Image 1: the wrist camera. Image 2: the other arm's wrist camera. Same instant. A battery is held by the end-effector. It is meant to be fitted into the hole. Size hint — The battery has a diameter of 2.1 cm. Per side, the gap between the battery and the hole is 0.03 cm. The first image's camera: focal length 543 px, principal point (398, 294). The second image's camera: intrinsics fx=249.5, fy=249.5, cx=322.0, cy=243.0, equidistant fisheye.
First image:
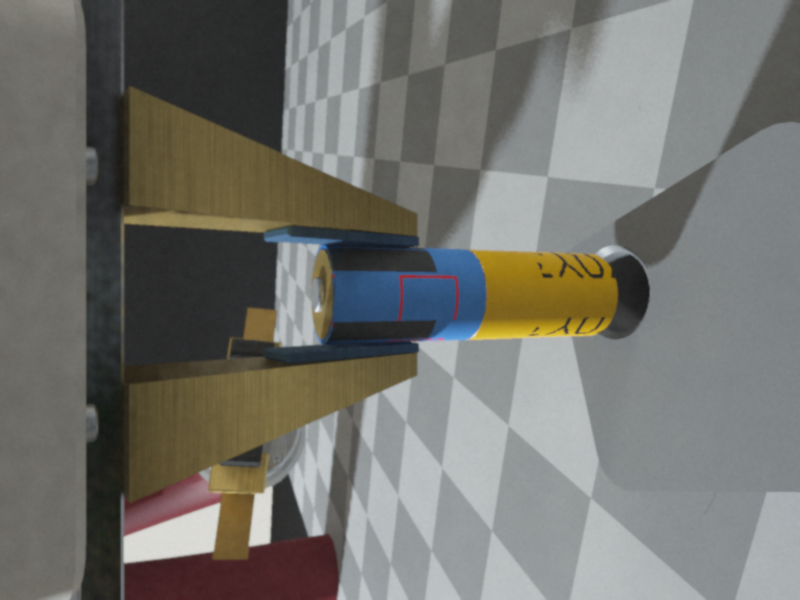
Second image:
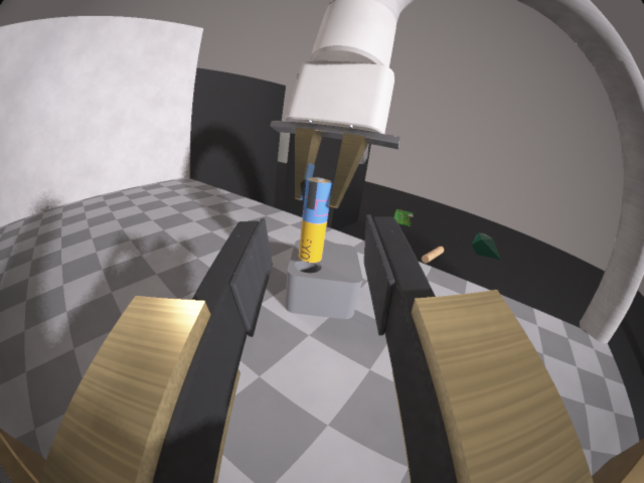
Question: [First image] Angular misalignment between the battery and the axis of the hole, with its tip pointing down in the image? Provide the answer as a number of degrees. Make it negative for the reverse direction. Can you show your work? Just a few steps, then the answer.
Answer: Tip at (588, 294)
50 mm back along its center line: (409, 294)
If it were straight, that would be at (409, 294)
The difference has a component of 0.0 px up in the image
At about 4.49 px/mm, that's 0.0 / 4.49 = 0.0 mm
Its rear end leans asin(0.0 / 50) = 0° that way
Answer: 0
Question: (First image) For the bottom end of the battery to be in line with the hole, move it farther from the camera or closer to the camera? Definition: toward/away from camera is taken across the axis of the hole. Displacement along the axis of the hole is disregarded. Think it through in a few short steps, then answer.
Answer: The first image: tip at (588, 294), hole at (612, 292)
The second image: tip at (310, 257), hole at (308, 265)
Let g be the gap along the axis, d the offset away from the first image's camera, and s the offset downward in the first image
s ≈ 0.6 mm
In the first image it looks 5.8 mm out along the axis: 0.73 g + 0.68 d = 5.8
In the second image it looks 7.9 mm out along the axis: 0.86 g - 0.47 d - 0.17 s = 7.9
Solving: g = 8.8 mm, d = -0.9 mm
Answer: Farther
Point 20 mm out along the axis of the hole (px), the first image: (550, 292)
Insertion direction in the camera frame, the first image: [0.93, 0.00, 0.37]
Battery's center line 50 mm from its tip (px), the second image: (316, 203)
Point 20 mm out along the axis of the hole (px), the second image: (310, 246)
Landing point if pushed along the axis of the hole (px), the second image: (309, 265)
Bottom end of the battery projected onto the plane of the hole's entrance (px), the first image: (615, 294)
